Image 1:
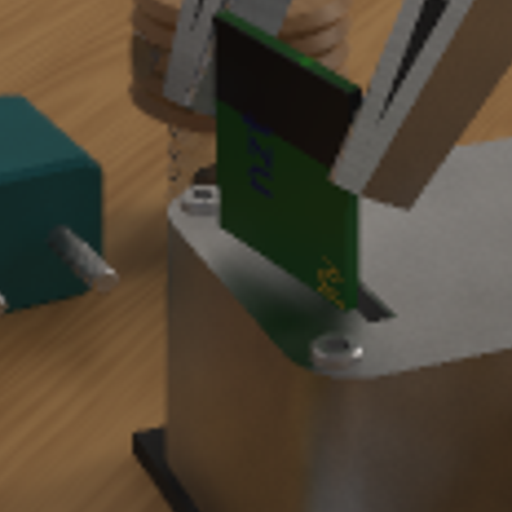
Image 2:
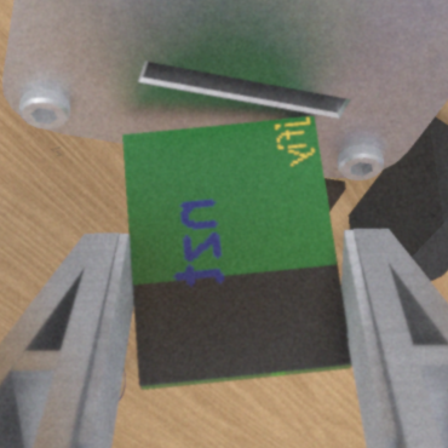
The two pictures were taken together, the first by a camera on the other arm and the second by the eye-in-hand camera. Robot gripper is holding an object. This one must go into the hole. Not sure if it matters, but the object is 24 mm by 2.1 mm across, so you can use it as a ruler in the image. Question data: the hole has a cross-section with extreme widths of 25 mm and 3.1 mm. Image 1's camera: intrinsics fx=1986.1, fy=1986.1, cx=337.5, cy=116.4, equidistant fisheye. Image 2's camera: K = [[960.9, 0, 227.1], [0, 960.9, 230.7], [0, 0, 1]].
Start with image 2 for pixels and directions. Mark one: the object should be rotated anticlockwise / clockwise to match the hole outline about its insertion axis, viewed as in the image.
clockwise
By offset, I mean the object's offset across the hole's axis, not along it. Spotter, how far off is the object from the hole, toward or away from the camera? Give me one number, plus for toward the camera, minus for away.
-5.7 mm
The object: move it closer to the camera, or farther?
Closer
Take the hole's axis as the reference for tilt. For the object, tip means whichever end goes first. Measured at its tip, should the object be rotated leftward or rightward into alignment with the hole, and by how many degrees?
Rightward, 5°
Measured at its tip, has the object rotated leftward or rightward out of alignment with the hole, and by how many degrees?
Leftward, 5°
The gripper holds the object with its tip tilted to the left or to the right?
The tip is tilted to the left.
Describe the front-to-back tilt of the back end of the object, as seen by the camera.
Leaning away from the camera
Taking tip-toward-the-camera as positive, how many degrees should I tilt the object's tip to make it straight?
-8 degrees
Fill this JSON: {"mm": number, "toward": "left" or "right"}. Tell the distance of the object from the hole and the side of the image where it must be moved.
{"mm": 3.5, "toward": "right"}
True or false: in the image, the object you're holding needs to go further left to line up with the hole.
False
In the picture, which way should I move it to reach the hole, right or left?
right
